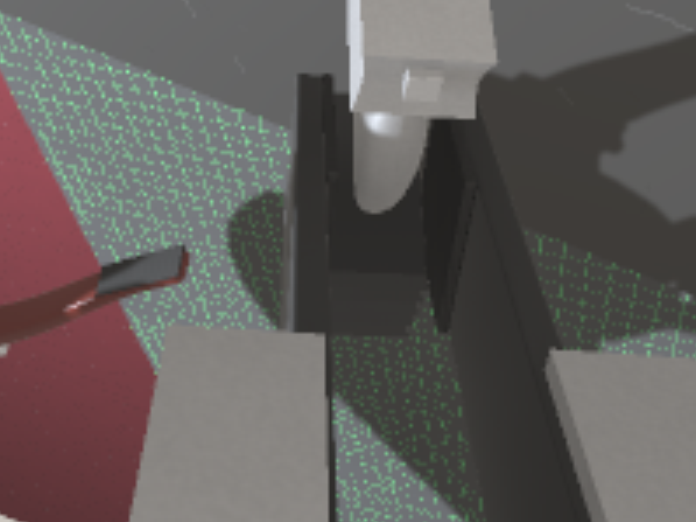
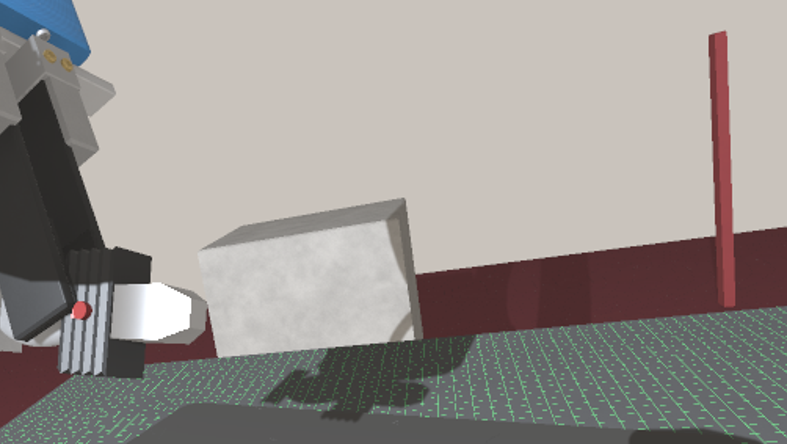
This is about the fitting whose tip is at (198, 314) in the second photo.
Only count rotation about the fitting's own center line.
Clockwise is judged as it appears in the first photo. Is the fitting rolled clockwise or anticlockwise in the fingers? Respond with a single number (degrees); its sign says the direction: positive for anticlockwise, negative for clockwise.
2
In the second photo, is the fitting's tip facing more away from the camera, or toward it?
toward
